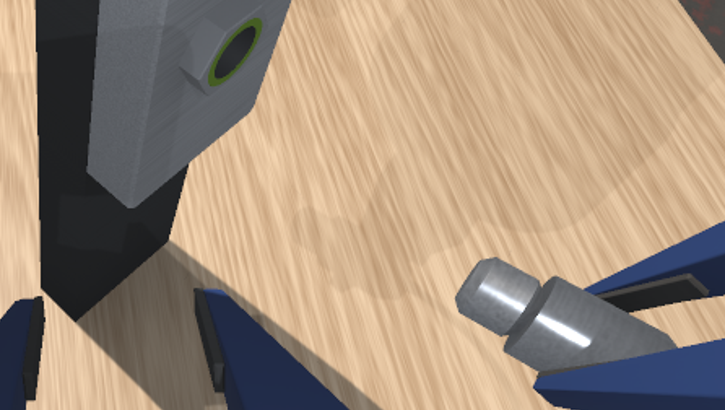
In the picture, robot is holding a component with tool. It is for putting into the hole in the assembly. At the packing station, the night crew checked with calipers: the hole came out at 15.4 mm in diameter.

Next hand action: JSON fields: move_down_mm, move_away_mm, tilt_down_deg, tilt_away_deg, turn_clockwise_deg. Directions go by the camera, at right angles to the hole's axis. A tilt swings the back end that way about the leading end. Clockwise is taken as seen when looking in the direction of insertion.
{"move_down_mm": -10.5, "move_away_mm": -12.5, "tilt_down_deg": 9, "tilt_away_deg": -2, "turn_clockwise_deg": 0}
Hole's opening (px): [235, 53]
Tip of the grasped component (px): [467, 279]
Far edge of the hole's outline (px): [242, 59]
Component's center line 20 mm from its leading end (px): [557, 329]
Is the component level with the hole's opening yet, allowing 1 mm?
No
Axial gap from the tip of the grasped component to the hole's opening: 73.7 mm
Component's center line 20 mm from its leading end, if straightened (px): [548, 340]
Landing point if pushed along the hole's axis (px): [222, 95]
